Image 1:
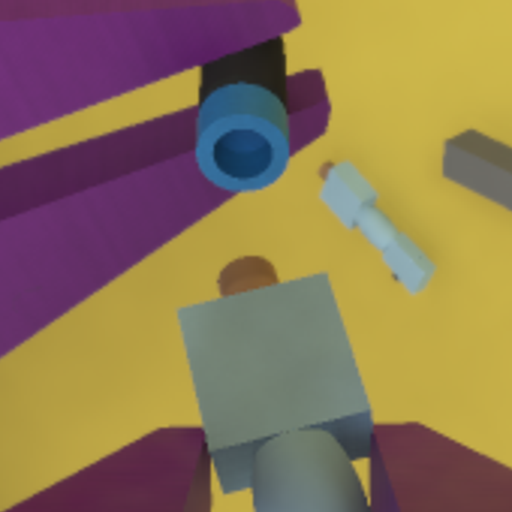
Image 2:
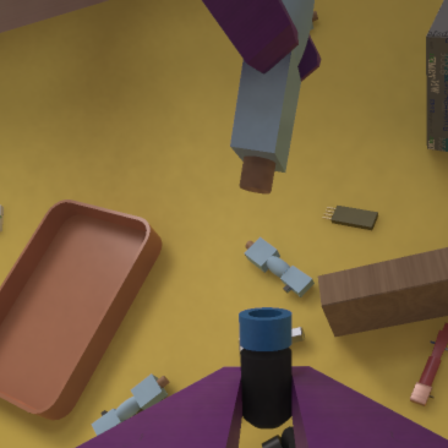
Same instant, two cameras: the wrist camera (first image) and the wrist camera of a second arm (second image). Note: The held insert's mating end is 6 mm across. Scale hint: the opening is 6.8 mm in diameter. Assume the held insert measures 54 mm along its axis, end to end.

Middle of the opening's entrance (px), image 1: [242, 154]
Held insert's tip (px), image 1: [246, 275]
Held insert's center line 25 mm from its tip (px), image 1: [303, 482]
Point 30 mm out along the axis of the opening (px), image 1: [242, 335]
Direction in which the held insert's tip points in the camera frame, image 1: [-0.24, -0.80, 0.54]
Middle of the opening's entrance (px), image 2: [265, 313]
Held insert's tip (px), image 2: [255, 190]
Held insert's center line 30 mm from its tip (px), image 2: [284, 11]
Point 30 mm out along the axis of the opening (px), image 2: [262, 149]
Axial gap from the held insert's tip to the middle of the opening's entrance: 23 mm
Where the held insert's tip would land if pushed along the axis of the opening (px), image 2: [257, 312]
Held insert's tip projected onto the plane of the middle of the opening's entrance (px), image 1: [246, 141]
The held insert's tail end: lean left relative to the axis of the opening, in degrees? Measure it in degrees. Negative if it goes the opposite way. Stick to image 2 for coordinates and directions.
-11
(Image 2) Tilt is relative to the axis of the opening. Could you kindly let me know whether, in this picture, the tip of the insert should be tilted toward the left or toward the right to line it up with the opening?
The tip should be tilted toward the right.
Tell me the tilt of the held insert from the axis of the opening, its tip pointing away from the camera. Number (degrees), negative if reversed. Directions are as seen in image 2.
-9
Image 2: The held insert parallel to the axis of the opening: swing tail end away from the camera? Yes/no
No
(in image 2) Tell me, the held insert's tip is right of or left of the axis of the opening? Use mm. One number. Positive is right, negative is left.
-1
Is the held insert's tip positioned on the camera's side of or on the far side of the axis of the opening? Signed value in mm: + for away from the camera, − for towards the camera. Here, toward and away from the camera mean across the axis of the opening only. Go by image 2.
1
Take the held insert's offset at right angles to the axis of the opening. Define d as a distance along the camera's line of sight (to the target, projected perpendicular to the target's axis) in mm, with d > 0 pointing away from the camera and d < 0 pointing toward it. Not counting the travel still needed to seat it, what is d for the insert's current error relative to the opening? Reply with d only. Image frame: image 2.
1
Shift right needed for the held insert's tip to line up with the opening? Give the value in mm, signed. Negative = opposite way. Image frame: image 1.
0
